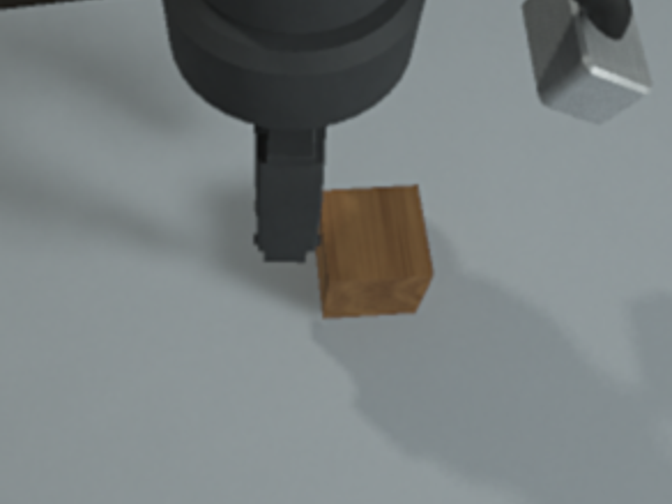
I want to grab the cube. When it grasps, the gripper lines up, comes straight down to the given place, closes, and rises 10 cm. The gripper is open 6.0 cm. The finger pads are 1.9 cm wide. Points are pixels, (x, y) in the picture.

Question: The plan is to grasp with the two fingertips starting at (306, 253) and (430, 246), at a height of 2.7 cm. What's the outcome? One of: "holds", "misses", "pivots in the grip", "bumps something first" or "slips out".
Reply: holds
